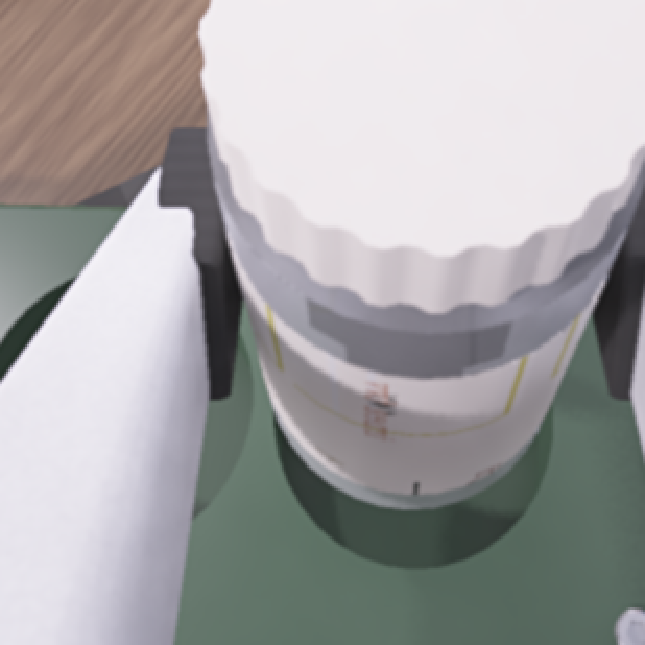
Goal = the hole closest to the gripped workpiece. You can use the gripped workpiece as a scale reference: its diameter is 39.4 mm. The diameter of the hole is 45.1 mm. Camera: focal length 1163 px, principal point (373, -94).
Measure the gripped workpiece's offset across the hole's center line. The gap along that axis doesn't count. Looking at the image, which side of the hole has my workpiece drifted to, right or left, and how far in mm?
Left, 1.6 mm

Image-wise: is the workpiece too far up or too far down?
Too far down

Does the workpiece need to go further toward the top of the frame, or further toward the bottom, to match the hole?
Further toward the top

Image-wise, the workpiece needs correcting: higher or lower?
Higher
